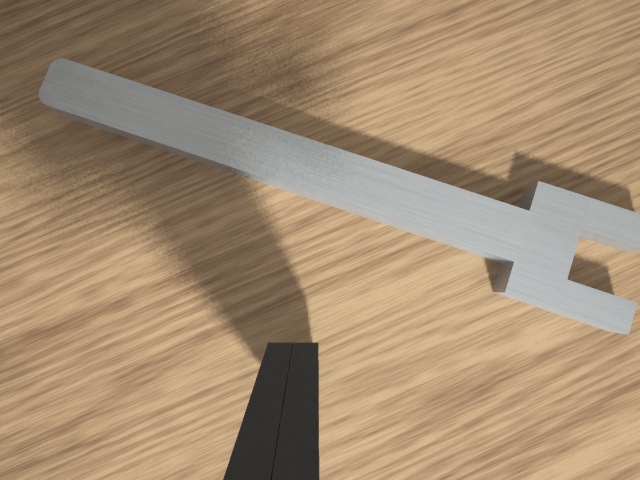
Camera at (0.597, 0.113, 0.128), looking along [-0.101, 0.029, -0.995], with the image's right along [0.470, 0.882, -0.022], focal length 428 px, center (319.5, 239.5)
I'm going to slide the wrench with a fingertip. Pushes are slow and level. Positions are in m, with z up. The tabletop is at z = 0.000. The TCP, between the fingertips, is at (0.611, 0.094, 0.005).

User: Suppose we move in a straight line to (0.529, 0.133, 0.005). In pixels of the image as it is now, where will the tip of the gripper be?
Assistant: (282, 53)

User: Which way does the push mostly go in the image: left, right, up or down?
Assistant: up

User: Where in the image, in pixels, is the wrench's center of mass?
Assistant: (359, 186)

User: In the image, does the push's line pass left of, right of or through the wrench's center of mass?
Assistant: Left of it

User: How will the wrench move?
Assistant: It slides, and turns clockwise by about 25° (seen from above).

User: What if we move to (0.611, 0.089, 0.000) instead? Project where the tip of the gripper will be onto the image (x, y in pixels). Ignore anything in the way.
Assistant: (281, 365)
